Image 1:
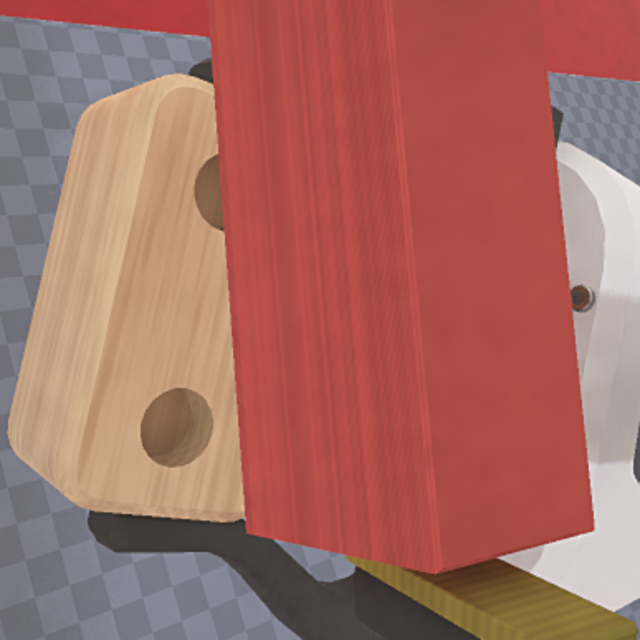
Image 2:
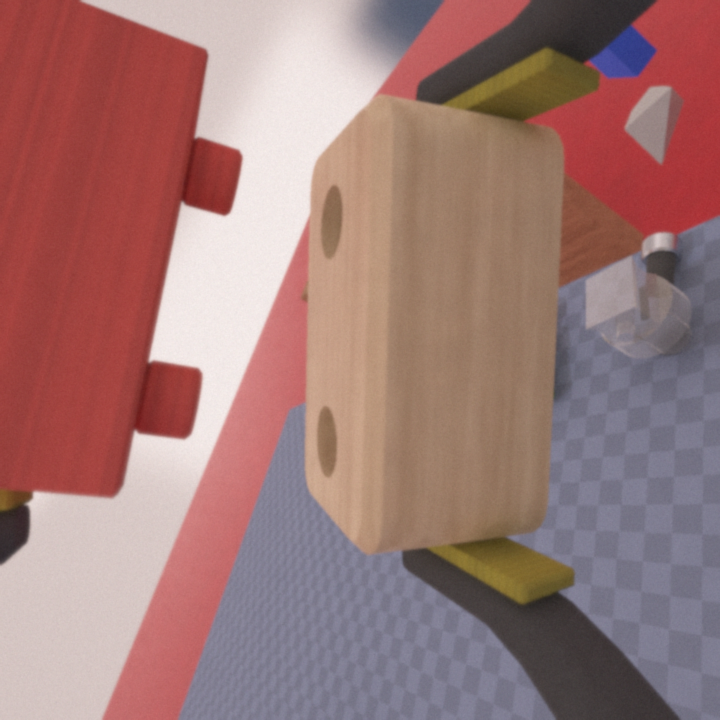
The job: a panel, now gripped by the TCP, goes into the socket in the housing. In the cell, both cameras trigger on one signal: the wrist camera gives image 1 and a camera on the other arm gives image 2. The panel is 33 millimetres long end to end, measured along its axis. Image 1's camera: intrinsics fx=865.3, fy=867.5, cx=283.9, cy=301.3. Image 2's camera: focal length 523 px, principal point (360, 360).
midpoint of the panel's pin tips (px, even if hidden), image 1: (265, 269)
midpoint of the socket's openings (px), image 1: (203, 309)
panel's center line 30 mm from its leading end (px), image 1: (468, 217)
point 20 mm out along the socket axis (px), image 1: (290, 323)
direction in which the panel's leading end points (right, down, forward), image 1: [-0.56, 0.11, 0.82]
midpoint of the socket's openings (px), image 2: (328, 333)
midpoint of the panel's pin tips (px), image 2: (217, 289)
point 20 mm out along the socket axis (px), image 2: (171, 329)
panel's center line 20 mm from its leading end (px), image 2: (39, 248)
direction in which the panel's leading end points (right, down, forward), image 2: [0.92, 0.18, 0.35]
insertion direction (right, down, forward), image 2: [0.94, 0.00, 0.34]
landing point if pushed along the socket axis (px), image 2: (327, 294)
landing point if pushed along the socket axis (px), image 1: (205, 265)

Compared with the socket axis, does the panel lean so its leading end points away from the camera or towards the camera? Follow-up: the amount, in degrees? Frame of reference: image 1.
towards, 1.2°

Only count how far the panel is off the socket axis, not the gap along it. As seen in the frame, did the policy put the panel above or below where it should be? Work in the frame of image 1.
Above

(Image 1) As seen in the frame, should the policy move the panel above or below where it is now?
Below

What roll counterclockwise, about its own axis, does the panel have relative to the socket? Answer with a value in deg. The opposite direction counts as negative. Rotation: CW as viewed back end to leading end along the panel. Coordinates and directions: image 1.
13.2

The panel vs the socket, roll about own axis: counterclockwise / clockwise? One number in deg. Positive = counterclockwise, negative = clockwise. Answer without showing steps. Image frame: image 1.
13.2

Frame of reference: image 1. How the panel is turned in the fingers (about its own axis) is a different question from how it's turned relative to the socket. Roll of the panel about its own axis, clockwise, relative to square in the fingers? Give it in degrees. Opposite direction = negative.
0.3
